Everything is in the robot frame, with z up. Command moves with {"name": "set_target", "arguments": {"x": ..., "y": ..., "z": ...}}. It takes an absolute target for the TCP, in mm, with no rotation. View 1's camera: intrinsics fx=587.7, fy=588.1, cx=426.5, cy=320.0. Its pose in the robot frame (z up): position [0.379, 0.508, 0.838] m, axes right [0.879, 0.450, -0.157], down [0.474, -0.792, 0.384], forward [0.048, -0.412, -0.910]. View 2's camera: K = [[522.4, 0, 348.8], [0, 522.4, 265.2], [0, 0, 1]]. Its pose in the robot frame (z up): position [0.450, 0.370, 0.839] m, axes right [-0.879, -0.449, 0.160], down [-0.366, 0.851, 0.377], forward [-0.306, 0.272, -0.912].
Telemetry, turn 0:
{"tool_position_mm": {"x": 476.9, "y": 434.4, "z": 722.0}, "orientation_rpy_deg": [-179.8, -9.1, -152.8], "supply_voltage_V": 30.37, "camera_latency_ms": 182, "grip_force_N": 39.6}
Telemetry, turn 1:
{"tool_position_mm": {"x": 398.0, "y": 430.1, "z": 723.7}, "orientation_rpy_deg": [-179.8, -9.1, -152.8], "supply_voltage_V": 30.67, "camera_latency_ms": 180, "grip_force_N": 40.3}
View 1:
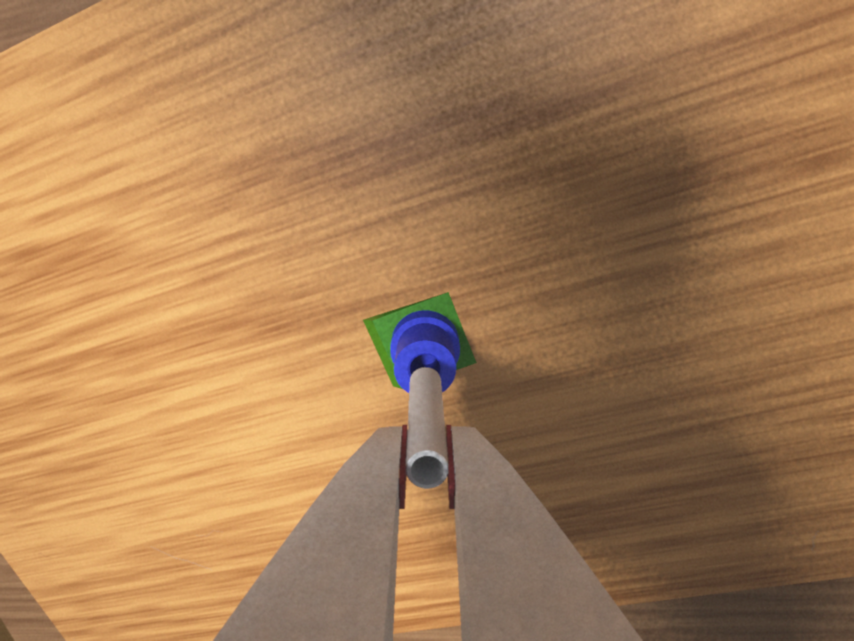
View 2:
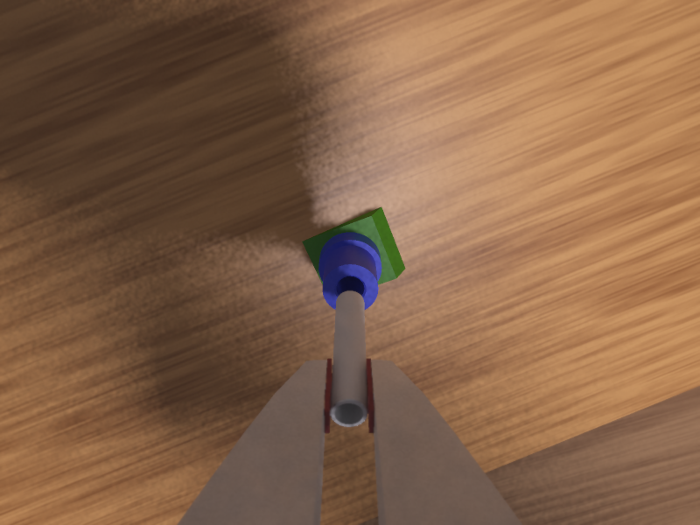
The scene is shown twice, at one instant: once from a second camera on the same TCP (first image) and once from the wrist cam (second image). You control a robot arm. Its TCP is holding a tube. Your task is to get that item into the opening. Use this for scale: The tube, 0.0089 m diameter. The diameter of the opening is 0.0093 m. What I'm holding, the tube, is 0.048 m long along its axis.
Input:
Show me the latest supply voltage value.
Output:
30.67 V
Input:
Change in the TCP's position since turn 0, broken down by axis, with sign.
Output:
{"x": -78.9, "y": -4.3, "z": 1.7}
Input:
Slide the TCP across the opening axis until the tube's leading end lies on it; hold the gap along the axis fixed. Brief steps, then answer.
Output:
Now at {"x": 398.0, "y": 430.1, "z": 723.7}
Move by {"x": -0.1, "y": 0.0, "z": 0.0}
x: 398.0 - 0.1 = 397.9
y: 430.1 + 0.0 = 430.1
z: 723.7 + 0.0 = 723.7
Answer: {"name": "set_target", "arguments": {"x": 397.9, "y": 430.1, "z": 723.7}}
